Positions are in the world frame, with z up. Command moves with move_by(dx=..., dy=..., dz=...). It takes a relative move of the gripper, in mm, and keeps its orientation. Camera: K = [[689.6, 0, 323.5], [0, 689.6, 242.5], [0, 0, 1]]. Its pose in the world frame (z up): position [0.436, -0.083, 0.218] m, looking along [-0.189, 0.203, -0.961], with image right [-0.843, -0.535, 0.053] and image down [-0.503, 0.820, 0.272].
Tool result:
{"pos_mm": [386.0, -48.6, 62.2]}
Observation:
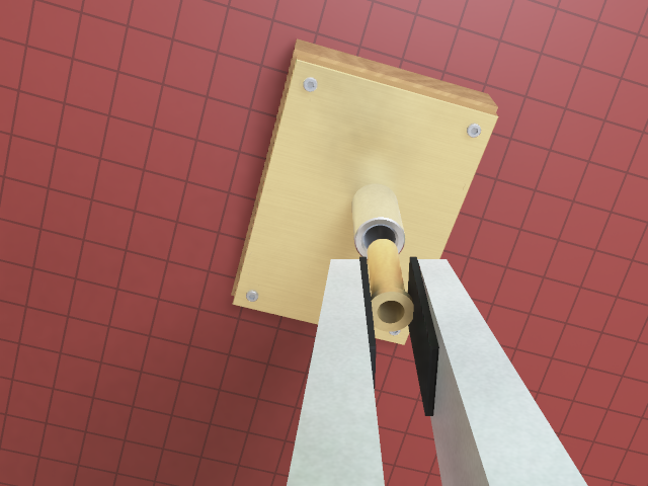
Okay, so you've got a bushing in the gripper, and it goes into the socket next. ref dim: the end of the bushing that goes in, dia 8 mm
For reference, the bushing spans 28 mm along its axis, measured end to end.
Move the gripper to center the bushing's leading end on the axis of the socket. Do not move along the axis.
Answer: move_by(dx=0.2, dy=0.1, dz=0.0)
